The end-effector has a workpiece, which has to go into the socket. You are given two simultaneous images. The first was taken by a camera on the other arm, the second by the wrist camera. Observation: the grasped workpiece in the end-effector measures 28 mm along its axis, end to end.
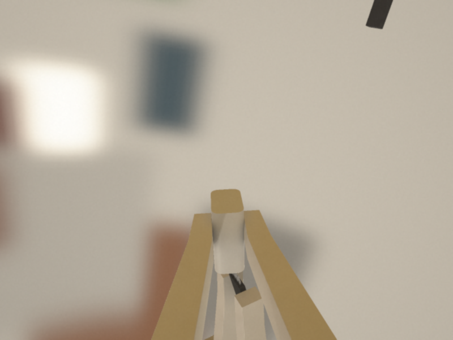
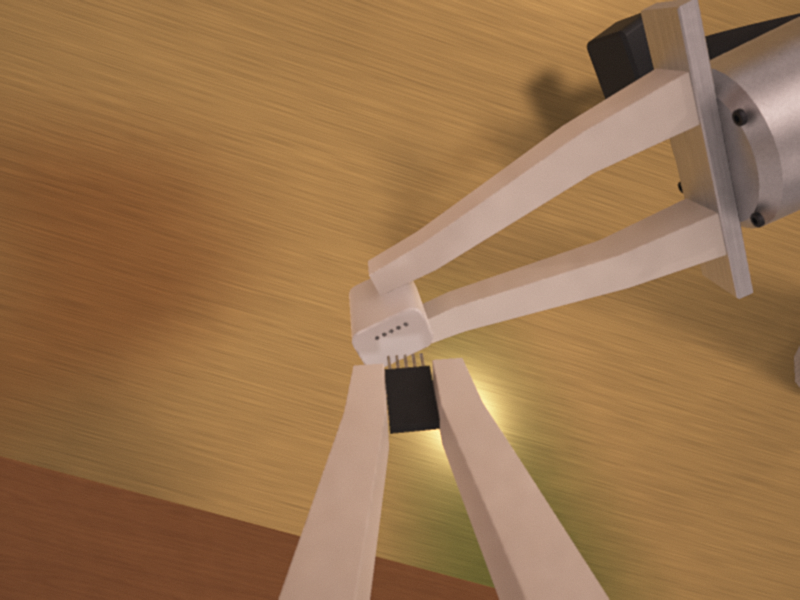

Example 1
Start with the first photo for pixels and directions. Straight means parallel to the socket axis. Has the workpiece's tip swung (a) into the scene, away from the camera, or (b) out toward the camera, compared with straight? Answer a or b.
b

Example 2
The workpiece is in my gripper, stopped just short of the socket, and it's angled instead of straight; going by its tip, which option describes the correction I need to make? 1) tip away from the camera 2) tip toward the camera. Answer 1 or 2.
1

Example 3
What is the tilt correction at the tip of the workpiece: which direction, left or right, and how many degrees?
Right, 11°

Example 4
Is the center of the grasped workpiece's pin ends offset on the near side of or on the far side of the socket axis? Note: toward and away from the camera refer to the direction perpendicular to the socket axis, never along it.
Near side

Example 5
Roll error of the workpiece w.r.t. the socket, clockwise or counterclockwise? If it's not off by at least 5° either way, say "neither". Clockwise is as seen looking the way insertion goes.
Clockwise

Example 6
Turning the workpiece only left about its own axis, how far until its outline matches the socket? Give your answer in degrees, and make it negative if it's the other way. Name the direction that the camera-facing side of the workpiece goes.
23
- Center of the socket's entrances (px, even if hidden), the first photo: (223, 260)
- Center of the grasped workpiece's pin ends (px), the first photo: (233, 271)
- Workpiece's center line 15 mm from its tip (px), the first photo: (239, 288)
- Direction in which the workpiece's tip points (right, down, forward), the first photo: [-0.22, -0.83, -0.51]
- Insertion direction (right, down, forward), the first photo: [-0.03, -0.91, -0.41]
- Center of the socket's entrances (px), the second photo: (391, 331)
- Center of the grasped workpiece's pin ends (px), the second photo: (404, 355)
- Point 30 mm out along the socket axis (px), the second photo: (402, 383)
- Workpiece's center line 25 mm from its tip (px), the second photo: (413, 419)
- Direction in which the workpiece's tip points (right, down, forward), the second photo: [-0.10, -0.62, 0.78]
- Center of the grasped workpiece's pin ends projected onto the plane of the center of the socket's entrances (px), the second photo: (402, 343)
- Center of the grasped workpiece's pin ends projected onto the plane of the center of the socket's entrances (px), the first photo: (233, 260)
